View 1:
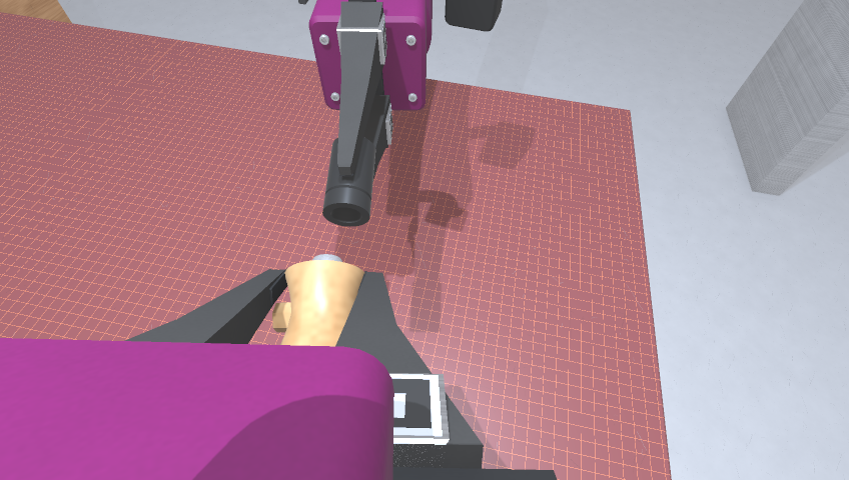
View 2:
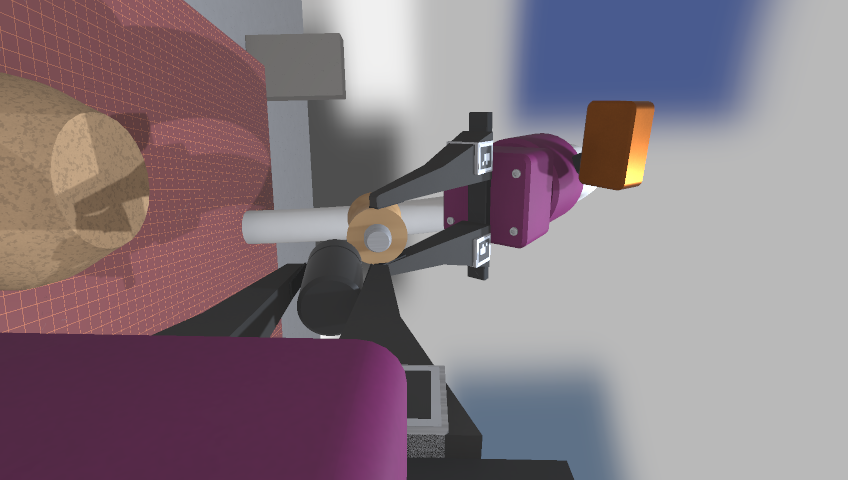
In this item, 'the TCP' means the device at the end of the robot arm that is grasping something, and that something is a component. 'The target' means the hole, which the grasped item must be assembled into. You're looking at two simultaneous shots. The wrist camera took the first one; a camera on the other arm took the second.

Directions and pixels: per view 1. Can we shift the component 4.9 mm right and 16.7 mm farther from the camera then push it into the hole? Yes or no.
No. Tilt the component's back end 3° left, pivoting on its tip. Then make that move, and slide it straight in.
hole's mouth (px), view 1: (346, 215)
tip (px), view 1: (327, 260)
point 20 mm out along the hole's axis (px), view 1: (341, 259)
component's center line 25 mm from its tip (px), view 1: (322, 331)
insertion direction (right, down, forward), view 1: [0.02, -0.89, 0.46]
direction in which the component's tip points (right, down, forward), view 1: [-0.04, -0.88, 0.46]
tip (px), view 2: (378, 241)
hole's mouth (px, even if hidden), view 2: (335, 264)
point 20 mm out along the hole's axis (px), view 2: (336, 247)
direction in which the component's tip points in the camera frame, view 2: [0.15, 0.35, -0.92]
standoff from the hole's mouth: 28.2 mm
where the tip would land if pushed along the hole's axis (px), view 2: (383, 264)
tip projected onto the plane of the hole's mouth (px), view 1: (336, 191)
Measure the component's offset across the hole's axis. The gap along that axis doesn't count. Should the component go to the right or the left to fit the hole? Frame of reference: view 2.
It should go to the left.
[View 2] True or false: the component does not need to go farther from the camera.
True
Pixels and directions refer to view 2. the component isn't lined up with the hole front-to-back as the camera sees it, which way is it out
back, away from the camera
